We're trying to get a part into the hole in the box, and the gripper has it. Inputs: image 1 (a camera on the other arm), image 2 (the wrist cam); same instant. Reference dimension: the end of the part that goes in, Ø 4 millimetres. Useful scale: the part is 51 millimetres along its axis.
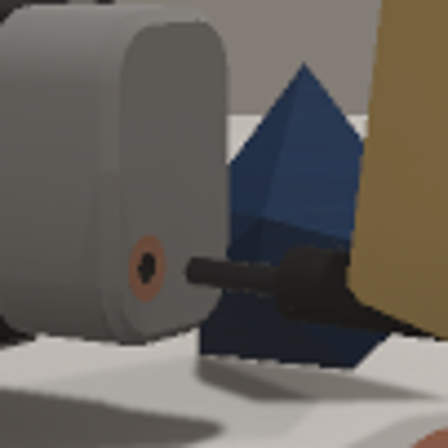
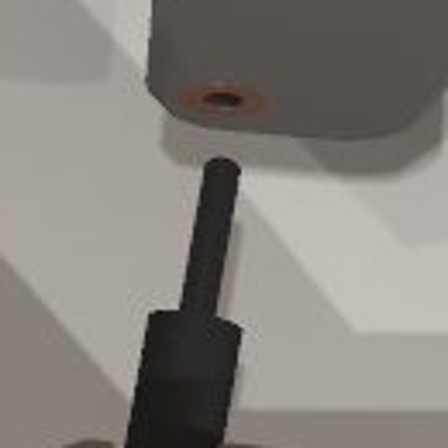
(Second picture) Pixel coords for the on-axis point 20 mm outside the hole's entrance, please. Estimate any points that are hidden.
(209, 279)
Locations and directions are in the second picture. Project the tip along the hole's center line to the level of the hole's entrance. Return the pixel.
(228, 99)
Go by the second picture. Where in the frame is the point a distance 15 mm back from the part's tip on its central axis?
(200, 296)
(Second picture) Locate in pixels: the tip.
(223, 161)
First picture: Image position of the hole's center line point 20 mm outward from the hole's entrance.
(269, 280)
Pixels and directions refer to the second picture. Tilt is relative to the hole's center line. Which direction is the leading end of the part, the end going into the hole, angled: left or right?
right
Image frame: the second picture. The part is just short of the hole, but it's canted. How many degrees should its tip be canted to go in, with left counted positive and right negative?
+5°
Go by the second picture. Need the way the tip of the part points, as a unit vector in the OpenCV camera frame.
[0.18, -0.97, 0.14]
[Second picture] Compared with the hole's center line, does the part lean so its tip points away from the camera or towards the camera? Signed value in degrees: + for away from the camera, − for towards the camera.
0
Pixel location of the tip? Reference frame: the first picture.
(191, 270)
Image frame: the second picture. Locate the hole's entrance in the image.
(223, 99)
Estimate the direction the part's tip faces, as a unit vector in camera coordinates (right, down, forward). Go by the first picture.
[-0.79, -0.16, 0.59]
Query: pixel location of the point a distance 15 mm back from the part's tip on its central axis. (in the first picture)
(278, 281)
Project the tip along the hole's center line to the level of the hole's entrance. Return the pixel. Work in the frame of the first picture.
(149, 266)
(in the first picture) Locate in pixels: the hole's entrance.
(147, 268)
